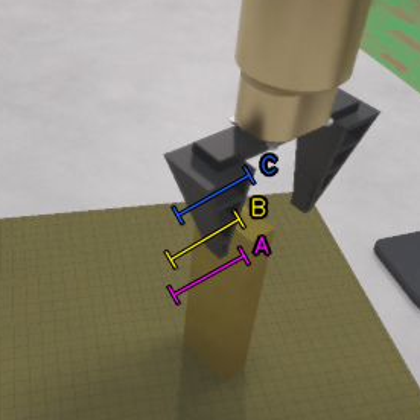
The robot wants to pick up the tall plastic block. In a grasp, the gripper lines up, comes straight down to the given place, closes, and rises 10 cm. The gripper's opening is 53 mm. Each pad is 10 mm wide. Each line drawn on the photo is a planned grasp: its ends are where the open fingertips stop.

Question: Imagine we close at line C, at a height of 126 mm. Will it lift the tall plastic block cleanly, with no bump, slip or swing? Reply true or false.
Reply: false
